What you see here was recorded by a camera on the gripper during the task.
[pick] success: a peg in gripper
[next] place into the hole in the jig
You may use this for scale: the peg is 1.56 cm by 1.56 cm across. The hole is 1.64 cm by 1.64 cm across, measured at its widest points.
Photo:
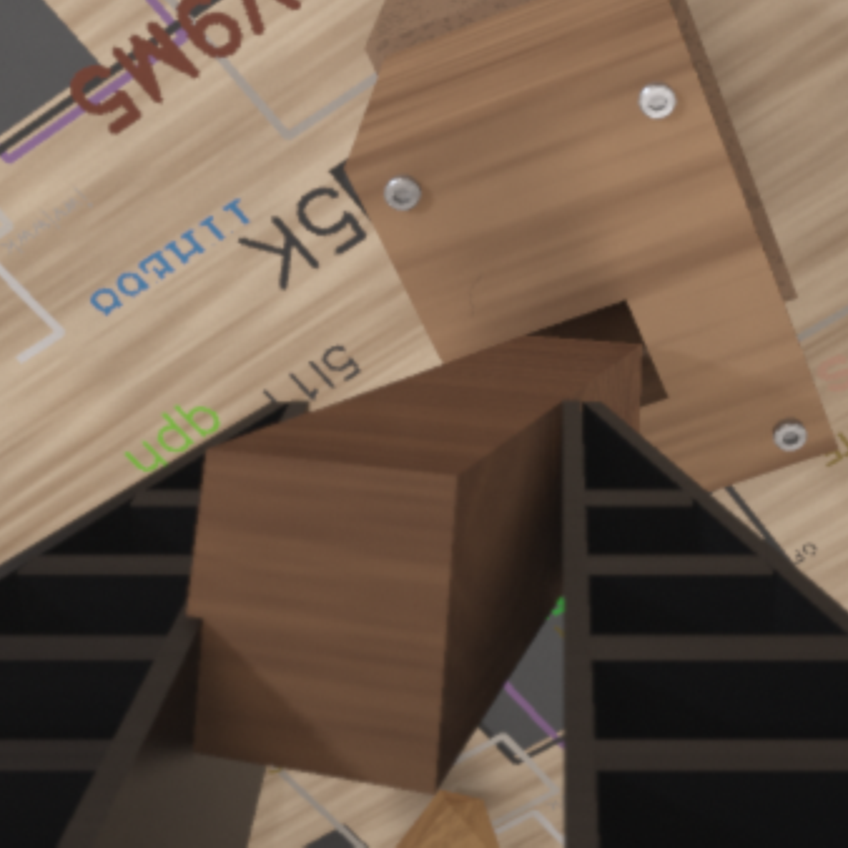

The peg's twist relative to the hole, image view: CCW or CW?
CW
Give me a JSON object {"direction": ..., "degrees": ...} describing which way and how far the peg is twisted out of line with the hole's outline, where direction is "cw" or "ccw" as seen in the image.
{"direction": "cw", "degrees": 21}
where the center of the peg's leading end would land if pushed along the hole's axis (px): (576, 374)
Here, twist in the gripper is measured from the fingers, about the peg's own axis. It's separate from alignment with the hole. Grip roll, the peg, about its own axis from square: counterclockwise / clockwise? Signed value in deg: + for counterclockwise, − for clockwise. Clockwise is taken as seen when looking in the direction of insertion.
-3
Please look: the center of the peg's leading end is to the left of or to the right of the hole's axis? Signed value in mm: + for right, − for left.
-1.7
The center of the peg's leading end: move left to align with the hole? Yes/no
no
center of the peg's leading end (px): (578, 404)
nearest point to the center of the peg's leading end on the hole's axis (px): (591, 400)
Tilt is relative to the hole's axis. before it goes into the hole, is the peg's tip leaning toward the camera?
no
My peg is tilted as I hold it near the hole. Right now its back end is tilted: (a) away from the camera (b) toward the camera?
b
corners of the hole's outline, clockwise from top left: (508, 340), (626, 299), (668, 398), (554, 436)
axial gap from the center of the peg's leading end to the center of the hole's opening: 5.9 mm
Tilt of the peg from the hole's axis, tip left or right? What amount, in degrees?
right, 11°
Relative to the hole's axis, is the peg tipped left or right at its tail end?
left
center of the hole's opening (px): (589, 369)
